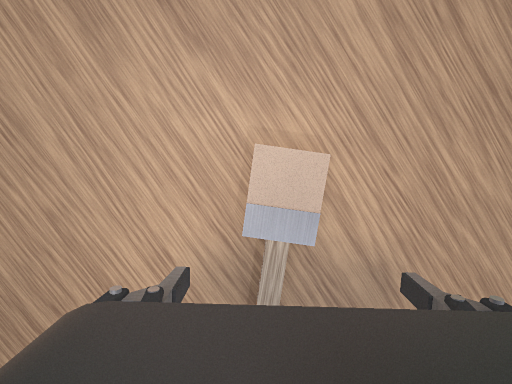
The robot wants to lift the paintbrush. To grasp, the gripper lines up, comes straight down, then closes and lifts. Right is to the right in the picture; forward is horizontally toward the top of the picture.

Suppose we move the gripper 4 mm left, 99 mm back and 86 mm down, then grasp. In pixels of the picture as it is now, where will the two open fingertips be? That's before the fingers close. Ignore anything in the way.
(214, 341) and (337, 344)

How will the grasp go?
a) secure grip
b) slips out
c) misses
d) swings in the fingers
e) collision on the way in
a

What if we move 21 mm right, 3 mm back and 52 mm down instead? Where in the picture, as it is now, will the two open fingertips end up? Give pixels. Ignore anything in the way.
(239, 247) and (393, 251)

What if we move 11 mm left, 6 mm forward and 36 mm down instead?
(186, 240) and (355, 245)

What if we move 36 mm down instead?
(204, 250) and (372, 254)

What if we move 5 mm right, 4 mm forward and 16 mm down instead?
(206, 257) and (397, 262)
